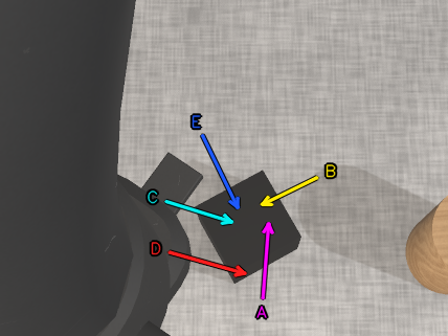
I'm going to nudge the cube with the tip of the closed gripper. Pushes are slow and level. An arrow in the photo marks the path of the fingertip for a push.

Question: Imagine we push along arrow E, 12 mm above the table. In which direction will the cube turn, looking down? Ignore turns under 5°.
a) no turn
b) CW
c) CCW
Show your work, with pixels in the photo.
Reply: The push goes from [202, 135] to [237, 207].
In the photo, it goes mostly down.
The center of mass is at [248, 228].
The push's line passes through the center of mass.
Pushing down, through the center of mass, slides it with almost no turn.
Answer: a
